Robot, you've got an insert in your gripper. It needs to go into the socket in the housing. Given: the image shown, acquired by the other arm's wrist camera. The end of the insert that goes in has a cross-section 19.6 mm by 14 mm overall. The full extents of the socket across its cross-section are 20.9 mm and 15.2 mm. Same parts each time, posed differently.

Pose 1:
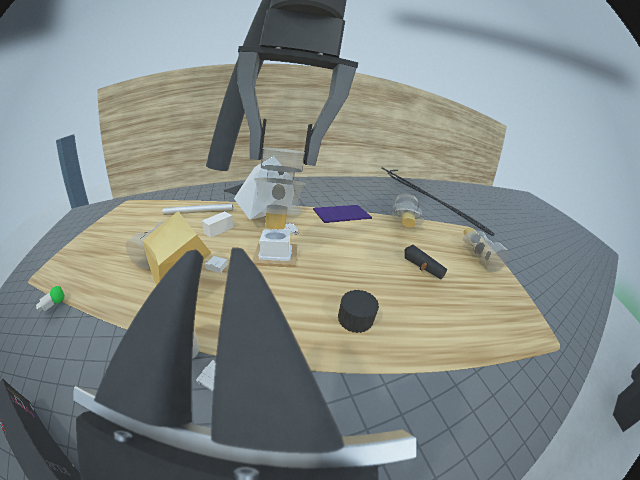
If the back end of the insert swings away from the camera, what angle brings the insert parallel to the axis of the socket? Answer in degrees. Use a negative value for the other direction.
-6
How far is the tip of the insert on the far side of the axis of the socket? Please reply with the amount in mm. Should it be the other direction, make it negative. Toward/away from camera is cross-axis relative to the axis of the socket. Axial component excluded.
-1.9
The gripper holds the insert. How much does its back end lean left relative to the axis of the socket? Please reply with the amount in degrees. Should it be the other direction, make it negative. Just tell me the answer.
-6
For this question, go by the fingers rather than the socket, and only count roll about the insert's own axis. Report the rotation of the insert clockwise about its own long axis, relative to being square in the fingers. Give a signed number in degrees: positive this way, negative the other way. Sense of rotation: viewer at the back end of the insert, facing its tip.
0
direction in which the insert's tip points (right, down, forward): [-0.15, 0.88, 0.45]

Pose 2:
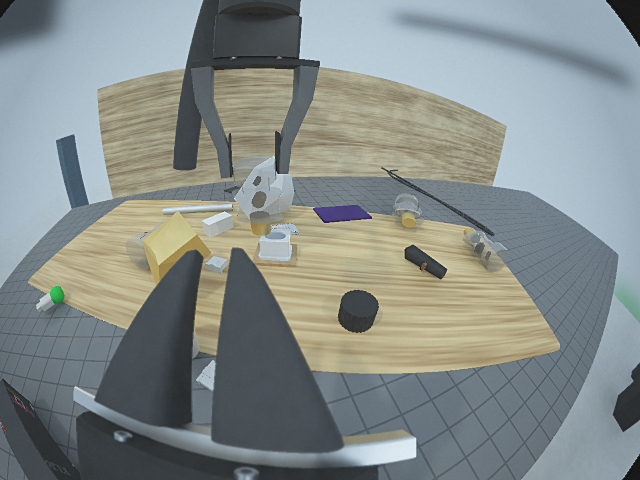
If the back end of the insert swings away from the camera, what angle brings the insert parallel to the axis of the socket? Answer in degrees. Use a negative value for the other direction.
5
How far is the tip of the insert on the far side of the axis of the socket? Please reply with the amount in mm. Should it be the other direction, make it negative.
6.5
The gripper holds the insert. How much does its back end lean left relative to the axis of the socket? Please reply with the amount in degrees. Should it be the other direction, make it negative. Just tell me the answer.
4
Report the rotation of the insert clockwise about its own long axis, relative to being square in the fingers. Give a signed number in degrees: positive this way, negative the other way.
18
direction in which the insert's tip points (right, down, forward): [-0.01, 0.77, 0.63]

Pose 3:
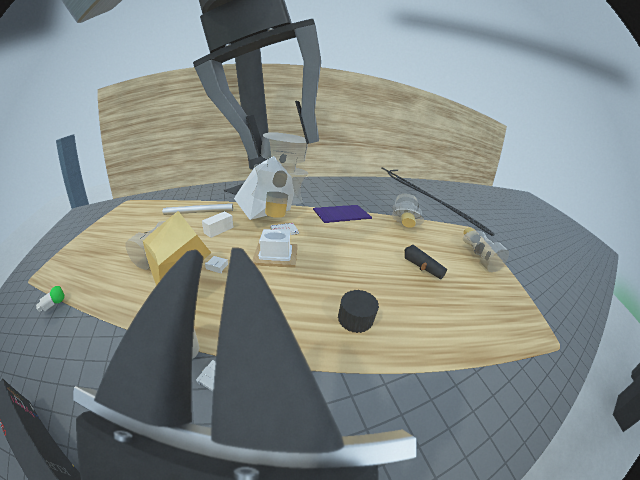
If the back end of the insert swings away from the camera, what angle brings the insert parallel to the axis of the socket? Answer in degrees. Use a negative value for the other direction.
5
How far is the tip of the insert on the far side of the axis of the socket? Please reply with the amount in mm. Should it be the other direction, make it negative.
0.0
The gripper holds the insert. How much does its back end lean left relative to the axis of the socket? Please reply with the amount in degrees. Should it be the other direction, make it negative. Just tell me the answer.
-7
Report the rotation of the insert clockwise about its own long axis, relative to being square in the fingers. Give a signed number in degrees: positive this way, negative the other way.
-3
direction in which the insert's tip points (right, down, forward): [-0.18, 0.78, 0.59]

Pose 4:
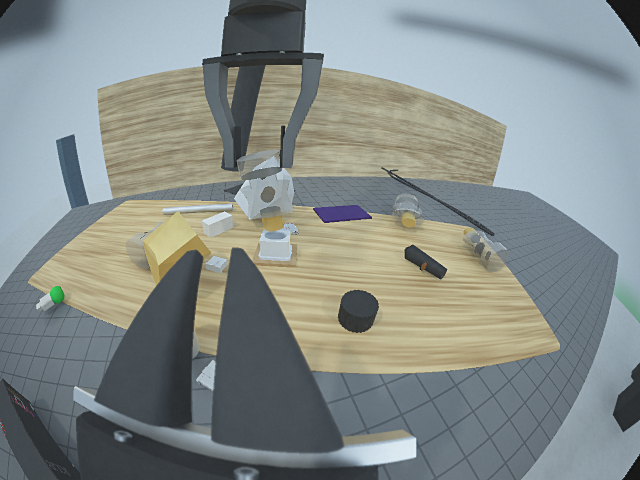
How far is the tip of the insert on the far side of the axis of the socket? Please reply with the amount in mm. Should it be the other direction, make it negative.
1.9
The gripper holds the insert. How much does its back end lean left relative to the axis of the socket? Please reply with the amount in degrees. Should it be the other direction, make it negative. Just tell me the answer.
11
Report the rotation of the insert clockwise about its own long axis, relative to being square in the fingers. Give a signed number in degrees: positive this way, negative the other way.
0
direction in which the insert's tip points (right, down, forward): [0.14, 0.82, 0.55]

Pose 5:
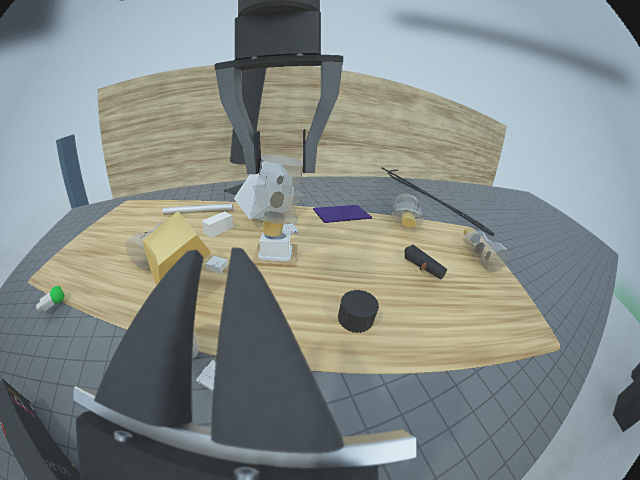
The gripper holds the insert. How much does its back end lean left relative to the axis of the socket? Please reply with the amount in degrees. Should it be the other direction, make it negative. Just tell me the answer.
-8
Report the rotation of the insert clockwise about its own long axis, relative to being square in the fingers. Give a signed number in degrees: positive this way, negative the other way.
0
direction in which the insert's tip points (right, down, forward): [-0.19, 0.83, 0.53]

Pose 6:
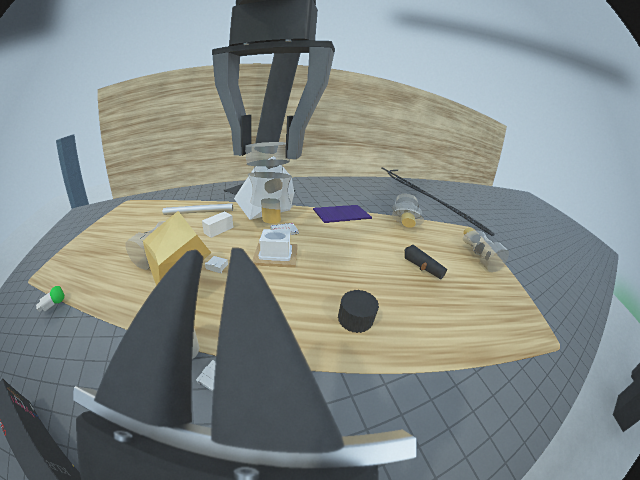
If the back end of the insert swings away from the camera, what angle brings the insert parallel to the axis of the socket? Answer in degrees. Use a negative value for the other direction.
-3
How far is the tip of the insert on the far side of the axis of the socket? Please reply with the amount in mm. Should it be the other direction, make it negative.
2.3
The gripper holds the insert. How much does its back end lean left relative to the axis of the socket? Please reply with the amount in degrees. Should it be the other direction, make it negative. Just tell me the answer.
3
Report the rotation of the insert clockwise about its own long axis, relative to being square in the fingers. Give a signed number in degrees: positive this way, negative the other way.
17
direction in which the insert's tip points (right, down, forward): [0.00, 0.86, 0.51]

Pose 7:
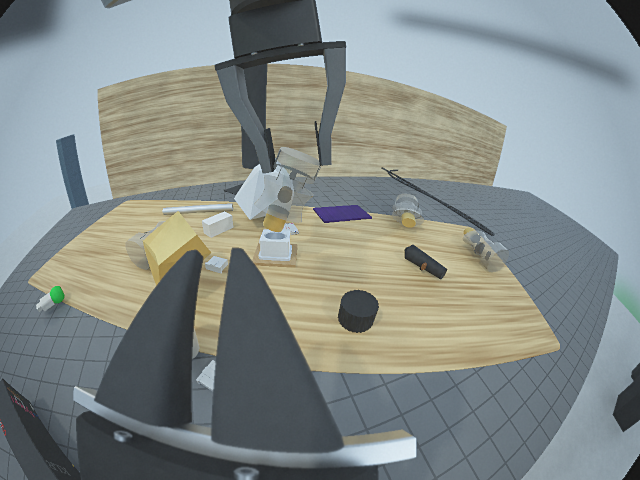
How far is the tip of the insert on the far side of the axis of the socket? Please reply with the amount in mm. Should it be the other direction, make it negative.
-5.2
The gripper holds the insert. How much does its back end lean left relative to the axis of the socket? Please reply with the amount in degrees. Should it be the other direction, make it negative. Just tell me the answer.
-20
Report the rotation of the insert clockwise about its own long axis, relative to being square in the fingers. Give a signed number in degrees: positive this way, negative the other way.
0
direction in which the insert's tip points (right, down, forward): [-0.39, 0.77, 0.50]

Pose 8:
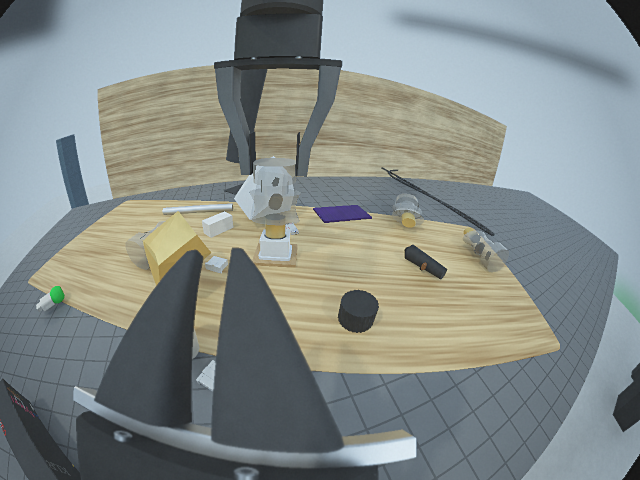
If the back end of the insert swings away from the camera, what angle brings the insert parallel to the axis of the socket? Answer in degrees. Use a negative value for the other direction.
0
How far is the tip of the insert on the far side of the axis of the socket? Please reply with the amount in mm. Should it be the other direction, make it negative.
0.0
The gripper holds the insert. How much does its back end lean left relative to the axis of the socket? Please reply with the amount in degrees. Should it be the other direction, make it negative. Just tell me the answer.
0
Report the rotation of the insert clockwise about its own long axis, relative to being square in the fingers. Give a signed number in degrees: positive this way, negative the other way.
0
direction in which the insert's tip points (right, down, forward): [-0.06, 0.83, 0.55]
